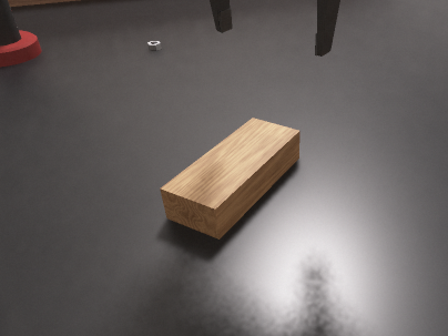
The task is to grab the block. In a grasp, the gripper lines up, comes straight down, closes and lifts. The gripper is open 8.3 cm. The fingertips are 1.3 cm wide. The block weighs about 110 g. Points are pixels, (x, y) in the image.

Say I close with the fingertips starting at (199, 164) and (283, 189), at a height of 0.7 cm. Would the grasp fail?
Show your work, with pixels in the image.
Way in: clear.
The fingers overlap it by 2.2 cm from their tips.
Width at the pads: 4.9 cm
Once gripped, the pads press on it head-on.
Weight: about 110 g
Center of mass: (238, 171), 0.3 cm horizontally from the middle of where it's gripped
The pads can hold that.
Answer: No.
